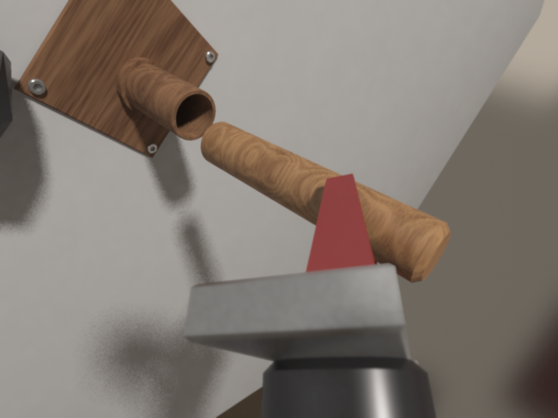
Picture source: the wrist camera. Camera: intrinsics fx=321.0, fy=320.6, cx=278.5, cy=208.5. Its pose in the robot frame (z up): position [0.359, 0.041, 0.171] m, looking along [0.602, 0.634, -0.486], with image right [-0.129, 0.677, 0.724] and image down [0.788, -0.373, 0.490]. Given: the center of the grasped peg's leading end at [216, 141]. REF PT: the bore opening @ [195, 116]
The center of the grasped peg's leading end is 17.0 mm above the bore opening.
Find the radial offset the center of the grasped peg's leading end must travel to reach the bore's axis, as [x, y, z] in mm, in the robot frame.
[-5.4, 1.2, 0.0]
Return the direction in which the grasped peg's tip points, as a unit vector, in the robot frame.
[0.09, 0.03, -1.00]
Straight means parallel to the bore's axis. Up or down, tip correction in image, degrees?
Up 3°
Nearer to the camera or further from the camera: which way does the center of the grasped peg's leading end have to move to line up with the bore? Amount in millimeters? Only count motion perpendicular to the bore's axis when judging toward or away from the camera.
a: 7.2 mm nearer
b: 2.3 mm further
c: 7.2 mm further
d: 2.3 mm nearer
d
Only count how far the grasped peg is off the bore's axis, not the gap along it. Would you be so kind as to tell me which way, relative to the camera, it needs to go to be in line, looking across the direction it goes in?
Toward the camera
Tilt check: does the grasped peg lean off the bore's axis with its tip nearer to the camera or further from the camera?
further
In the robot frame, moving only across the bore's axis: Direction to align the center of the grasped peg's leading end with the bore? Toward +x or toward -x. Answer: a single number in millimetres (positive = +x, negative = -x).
-5.4
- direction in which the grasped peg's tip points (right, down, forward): [-0.71, -0.43, 0.56]
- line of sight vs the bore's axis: 40°
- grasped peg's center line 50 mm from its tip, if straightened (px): [301, 194]
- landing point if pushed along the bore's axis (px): [193, 127]
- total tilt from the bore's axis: 5°
